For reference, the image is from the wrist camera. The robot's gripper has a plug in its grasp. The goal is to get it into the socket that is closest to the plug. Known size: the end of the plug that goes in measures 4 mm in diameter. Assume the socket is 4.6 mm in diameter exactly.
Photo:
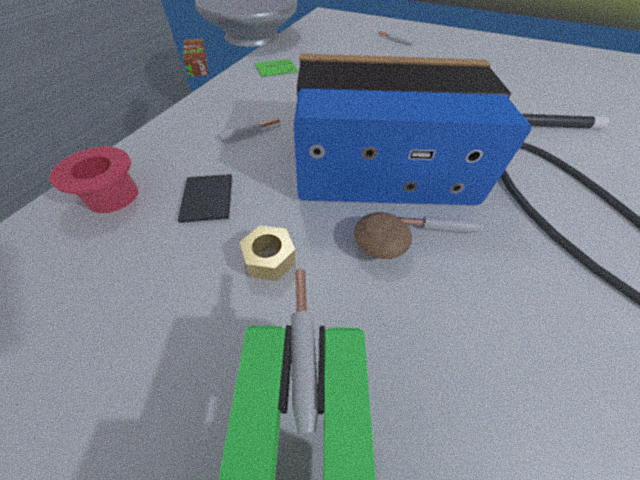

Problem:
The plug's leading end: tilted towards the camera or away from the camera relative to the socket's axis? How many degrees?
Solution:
towards, 3 deg
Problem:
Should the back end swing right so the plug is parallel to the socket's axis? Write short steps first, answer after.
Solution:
Leading end at (300, 270)
50 mm back along its center line: (306, 422)
If it were straight, that would be at (289, 422)
The difference has a component of 17.0 px right
At about 3.52 px/mm, that's 17.0 / 3.52 = 4.8 mm
Its back end leans asin(4.8 / 50) = 6° that way, so its leading end points left
So: no
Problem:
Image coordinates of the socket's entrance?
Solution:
(317, 151)
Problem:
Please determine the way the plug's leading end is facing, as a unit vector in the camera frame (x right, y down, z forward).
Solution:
[-0.08, -0.83, 0.56]
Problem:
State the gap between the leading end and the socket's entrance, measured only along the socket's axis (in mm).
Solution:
78.2 mm
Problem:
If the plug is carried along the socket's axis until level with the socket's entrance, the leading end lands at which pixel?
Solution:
(308, 150)
